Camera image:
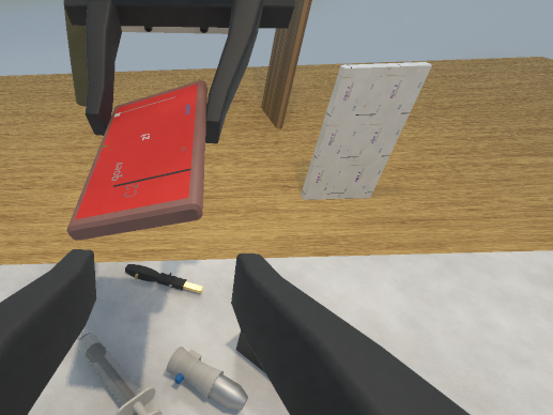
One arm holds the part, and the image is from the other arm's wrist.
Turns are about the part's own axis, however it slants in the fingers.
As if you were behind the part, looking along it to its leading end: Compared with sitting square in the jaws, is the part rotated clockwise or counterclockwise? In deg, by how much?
17° clockwise
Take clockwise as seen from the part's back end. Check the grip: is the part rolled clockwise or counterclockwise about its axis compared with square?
clockwise
